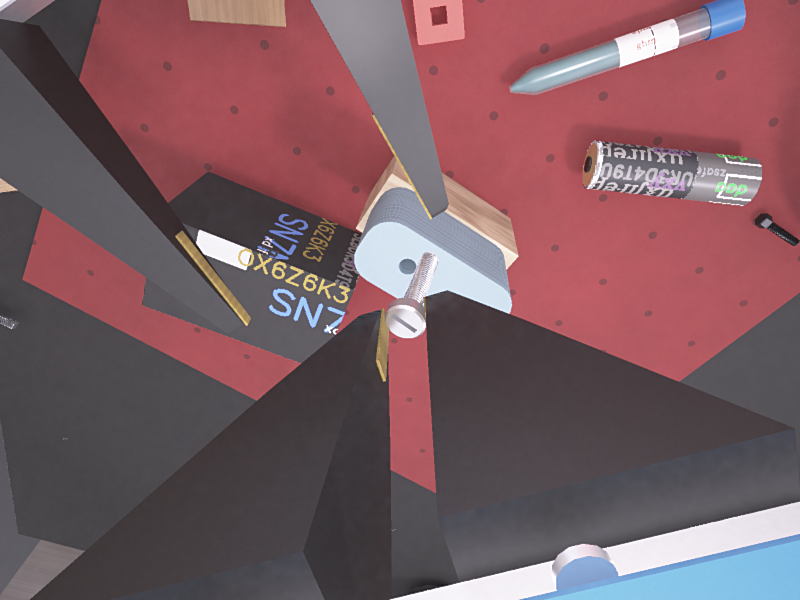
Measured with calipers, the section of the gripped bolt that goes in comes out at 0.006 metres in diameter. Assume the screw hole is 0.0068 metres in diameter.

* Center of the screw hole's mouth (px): [407, 266]
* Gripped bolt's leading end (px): [429, 259]
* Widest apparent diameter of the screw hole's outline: 18 px
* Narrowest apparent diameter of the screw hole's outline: 16 px
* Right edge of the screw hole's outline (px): [416, 268]
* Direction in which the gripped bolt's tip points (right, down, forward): [0.24, -0.57, 0.78]
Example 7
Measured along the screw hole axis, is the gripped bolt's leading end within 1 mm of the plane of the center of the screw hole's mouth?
No
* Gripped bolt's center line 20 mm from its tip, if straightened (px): [426, 291]
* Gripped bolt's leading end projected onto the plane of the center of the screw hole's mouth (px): [432, 230]
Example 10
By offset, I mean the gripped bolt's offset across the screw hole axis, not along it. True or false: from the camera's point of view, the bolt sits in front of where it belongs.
True
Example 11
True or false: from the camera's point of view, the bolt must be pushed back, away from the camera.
True
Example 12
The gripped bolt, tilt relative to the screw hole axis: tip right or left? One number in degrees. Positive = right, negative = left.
9
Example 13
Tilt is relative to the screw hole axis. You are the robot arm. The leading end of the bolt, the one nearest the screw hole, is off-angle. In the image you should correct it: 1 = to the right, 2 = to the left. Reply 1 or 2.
2
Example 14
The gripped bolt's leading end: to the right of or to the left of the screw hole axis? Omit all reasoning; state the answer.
Right
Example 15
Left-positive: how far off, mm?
-7 mm
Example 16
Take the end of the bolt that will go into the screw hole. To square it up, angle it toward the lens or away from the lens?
Away from the lens
